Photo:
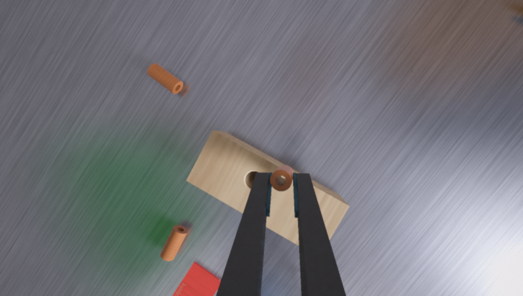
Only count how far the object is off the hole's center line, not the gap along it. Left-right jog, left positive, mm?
17 mm
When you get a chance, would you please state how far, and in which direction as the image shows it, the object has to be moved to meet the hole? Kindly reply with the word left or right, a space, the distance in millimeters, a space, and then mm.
left 17 mm
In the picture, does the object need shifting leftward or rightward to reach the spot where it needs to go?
It needs shifting leftward.
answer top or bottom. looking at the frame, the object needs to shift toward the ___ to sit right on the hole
bottom
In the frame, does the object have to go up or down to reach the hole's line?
It has to go down in the frame.
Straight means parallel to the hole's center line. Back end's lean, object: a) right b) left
b
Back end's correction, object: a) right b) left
a
